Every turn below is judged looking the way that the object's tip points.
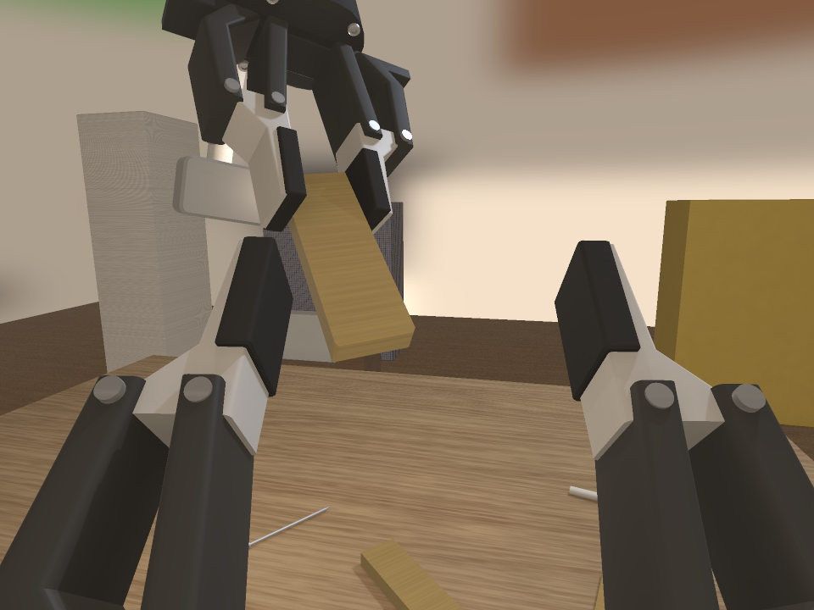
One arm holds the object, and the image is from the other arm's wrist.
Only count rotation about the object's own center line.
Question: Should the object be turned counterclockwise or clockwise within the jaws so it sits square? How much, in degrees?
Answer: Counterclockwise, 18°
